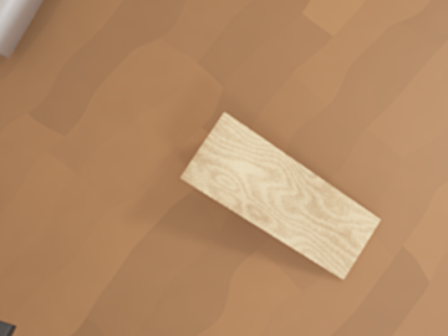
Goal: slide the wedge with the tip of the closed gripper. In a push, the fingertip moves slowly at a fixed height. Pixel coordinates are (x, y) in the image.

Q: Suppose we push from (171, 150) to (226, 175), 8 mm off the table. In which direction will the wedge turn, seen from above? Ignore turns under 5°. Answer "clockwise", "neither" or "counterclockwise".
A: neither
